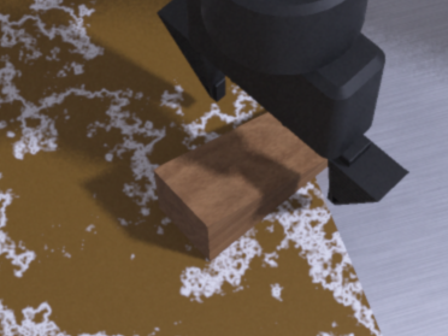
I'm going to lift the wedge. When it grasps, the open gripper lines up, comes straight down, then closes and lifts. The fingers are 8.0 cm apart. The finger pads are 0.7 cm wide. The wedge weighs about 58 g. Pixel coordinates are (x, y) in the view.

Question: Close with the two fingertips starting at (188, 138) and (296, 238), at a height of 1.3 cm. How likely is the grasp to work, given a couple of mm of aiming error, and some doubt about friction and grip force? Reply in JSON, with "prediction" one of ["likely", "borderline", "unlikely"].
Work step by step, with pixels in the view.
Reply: Way in: clear.
The fingers overlap it by 1.8 cm from their tips.
Width at the pads: 4.0 cm
Once gripped, the pads press on it head-on.
Weight: about 58 g
Center of mass: (234, 182), 0.1 cm horizontally from the middle of where it's gripped
The pads can hold that.
Answer: {"prediction": "likely"}
